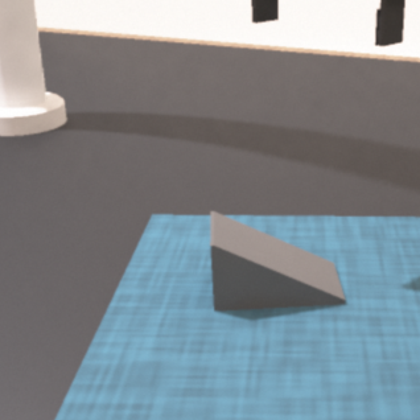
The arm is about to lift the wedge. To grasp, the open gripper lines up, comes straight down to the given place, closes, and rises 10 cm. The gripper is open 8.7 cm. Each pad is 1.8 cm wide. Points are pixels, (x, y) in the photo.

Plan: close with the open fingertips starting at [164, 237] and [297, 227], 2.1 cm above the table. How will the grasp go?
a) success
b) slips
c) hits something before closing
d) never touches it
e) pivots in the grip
d
